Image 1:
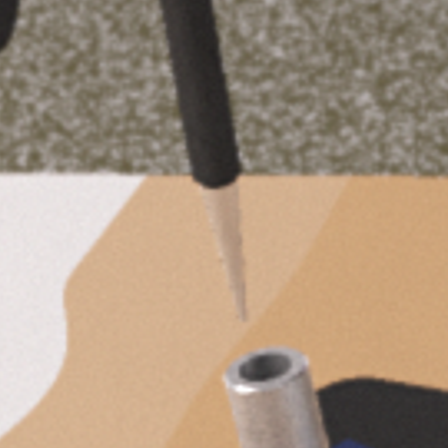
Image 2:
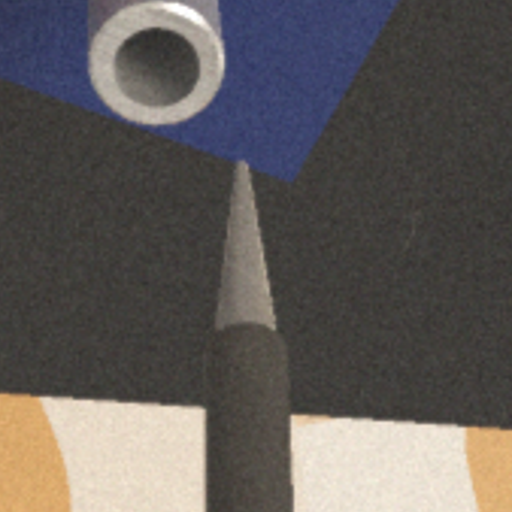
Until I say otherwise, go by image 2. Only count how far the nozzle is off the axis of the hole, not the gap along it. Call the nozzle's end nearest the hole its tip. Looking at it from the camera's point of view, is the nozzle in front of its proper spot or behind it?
behind
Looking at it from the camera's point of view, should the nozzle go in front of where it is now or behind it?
front
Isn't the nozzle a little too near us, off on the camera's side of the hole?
No
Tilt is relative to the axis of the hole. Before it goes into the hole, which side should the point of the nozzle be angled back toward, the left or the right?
It should be angled back toward the left.
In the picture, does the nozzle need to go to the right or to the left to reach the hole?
It needs to go to the left.
